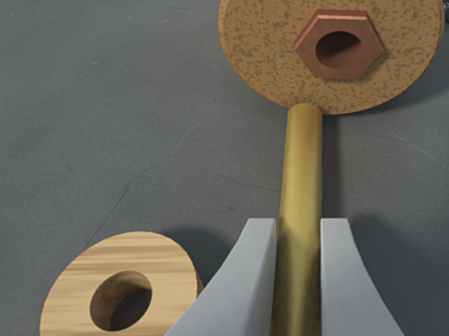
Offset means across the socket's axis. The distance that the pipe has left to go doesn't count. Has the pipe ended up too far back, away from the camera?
Yes
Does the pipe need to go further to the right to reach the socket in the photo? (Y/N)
Y
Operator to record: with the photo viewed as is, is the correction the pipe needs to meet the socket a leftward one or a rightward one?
Rightward
